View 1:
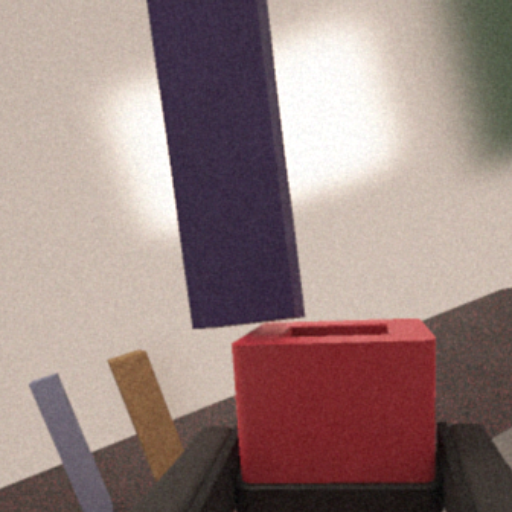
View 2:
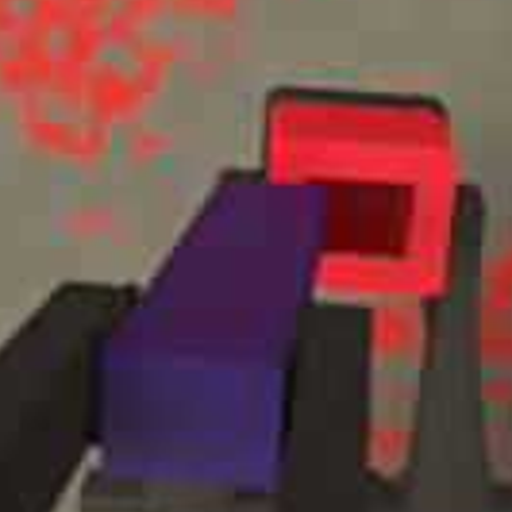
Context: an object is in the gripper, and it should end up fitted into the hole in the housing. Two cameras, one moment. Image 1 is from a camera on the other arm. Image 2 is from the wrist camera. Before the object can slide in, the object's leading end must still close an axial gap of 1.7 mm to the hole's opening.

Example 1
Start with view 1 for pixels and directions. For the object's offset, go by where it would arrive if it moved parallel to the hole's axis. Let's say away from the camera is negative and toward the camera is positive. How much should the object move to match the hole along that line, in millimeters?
+2.0 mm
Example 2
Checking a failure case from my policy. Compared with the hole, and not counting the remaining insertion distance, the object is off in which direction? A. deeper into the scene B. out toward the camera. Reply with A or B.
A
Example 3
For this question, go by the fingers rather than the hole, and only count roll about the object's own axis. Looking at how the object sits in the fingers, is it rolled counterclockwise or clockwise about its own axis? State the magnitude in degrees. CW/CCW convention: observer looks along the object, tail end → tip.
0°
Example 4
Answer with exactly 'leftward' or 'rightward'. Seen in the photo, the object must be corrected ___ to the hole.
rightward
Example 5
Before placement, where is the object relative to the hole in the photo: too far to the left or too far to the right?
It's too far to the left.
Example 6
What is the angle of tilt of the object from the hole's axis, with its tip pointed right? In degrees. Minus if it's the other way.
4
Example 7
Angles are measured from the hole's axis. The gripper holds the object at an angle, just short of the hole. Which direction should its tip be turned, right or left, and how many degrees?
Left, 4 degrees
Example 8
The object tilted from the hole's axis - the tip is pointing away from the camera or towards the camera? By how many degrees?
Towards, 8°
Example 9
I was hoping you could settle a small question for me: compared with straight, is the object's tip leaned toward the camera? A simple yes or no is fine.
Yes
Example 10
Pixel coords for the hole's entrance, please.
(336, 329)
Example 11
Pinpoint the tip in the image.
(252, 323)
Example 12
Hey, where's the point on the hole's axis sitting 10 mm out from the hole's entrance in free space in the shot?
(334, 273)
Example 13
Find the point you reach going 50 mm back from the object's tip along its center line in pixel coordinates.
(215, 36)
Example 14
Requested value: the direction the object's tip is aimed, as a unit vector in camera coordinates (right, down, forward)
[0.12, 0.99, 0.08]
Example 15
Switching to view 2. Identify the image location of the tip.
(271, 218)
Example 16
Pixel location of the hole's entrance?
(359, 218)
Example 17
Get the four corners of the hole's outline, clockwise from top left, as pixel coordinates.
(308, 177), (415, 184), (407, 258), (303, 252)
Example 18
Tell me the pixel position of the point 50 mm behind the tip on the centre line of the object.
(233, 313)
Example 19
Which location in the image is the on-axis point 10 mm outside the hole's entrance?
(362, 240)
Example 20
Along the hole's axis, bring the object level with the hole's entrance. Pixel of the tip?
(271, 215)
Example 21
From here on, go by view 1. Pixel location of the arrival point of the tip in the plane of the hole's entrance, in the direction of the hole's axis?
(253, 332)
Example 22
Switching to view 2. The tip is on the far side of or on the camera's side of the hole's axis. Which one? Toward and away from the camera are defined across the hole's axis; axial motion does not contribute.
Camera's side
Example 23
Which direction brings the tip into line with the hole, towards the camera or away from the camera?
Away
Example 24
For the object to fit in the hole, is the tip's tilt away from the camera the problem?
Yes
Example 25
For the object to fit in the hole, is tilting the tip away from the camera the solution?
No
